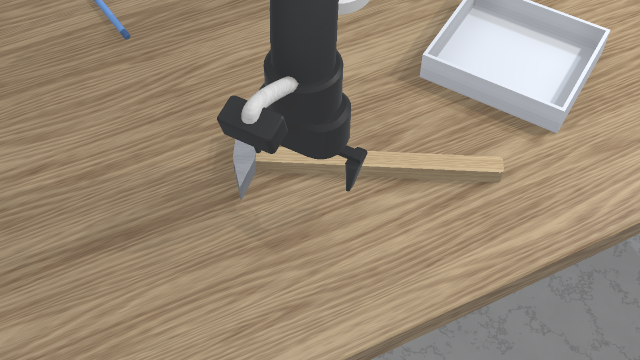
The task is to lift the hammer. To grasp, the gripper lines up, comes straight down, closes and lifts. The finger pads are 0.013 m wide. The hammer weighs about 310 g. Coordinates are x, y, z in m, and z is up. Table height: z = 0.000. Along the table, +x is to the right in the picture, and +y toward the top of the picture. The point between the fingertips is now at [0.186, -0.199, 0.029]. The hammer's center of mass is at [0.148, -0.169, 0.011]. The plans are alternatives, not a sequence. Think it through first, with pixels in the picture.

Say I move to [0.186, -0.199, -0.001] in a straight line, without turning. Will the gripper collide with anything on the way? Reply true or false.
Path of the gripper's tip: [304, 167] to [304, 186]
Height above the table: 0.029 m to -0.001 m
After 0.013 m, a finger hits the hammer at [259, 161].
Answer: true

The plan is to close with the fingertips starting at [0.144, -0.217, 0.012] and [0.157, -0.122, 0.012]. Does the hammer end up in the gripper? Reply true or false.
Open fingertips: [261, 192] and [277, 120]
Their height above the table: 0.012 m
Way in: clear.
The fingers overlap it by 0.005 m from their tips.
Width at the pads: 0.020 m
Once gripped, the pads press on it head-on.
Weight: about 310 g
Center of mass: [267, 155], 0.004 m horizontally from the middle of where it's gripped
The pads can hold that.
Answer: true

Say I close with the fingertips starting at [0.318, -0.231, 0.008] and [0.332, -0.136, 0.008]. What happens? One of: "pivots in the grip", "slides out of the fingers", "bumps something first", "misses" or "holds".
Open fingertips: [439, 207] and [445, 134]
Their height above the table: 0.008 m
Way in: clear.
The fingers overlap it by 0.009 m from their tips.
Width at the pads: 0.020 m
Once gripped, the pads press on it about 5° from head-on.
Weight: about 310 g
Center of mass: [267, 155], 0.179 m horizontally from the middle of where it's gripped
That's more twist than the pads can resist.
Answer: pivots in the grip

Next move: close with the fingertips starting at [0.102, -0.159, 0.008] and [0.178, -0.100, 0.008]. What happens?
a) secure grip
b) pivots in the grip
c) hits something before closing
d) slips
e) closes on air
Open fingertips: [223, 149] and [298, 107]
Their height above the table: 0.008 m
Way in: clear.
The fingers overlap it by 0.014 m from their tips.
They meet a corner or a slope.
That's too steep for friction to hold.
Answer: d

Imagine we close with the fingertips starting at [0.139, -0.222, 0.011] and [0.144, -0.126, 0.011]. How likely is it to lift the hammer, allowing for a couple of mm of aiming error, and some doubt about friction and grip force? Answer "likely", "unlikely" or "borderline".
Open fingertips: [256, 196] and [265, 123]
Their height above the table: 0.011 m
Way in: clear.
The fingers overlap it by 0.011 m from their tips.
Width at the pads: 0.047 m
Once gripped, the pads press on it about 5° from head-on.
Weight: about 310 g
Center of mass: [267, 155], 0.010 m horizontally from the middle of where it's gripped
The pads can hold that.
Answer: likely
